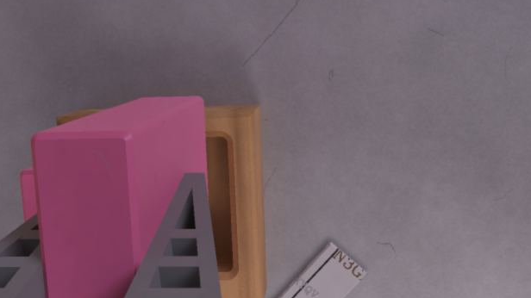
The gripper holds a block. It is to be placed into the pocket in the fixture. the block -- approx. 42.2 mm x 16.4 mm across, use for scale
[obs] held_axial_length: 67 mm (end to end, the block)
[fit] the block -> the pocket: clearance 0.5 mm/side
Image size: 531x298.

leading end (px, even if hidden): (175, 180)
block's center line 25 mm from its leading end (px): (152, 203)
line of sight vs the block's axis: 16.4 degrees
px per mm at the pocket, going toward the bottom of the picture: 3.2
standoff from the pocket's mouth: 39 mm
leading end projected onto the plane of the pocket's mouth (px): (201, 155)
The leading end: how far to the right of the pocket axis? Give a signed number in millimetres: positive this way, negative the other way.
0
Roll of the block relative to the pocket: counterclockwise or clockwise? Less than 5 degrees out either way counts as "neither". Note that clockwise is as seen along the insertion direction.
neither
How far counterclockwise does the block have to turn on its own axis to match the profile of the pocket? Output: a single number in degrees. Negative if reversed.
+0.3
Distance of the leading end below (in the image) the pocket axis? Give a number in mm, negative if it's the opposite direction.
-16
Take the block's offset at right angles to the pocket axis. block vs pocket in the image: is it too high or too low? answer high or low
high
